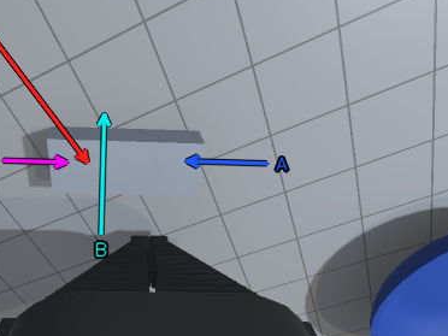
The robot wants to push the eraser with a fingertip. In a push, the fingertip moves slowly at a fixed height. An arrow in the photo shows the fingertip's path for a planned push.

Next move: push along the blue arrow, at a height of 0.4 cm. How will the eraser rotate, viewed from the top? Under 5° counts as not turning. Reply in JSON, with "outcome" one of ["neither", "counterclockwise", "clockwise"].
{"outcome": "neither"}
